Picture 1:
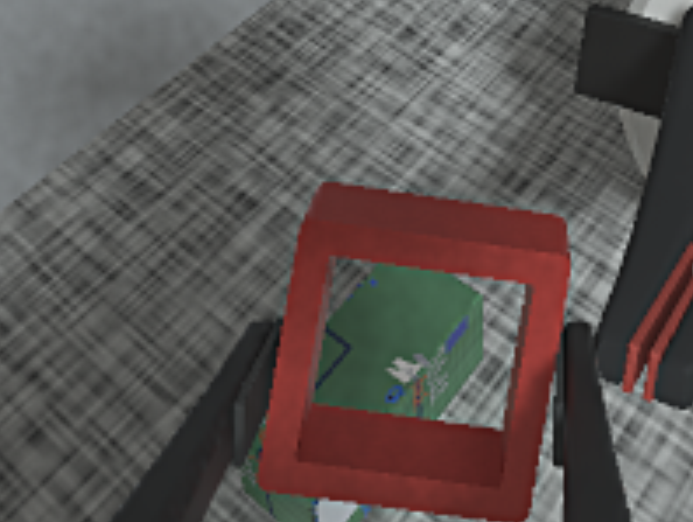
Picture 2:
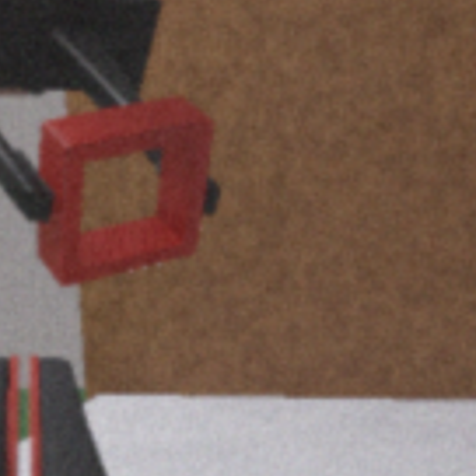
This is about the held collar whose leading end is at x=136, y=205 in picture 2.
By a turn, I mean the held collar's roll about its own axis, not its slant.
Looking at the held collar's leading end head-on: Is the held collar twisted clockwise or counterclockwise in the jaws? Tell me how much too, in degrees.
10° counterclockwise
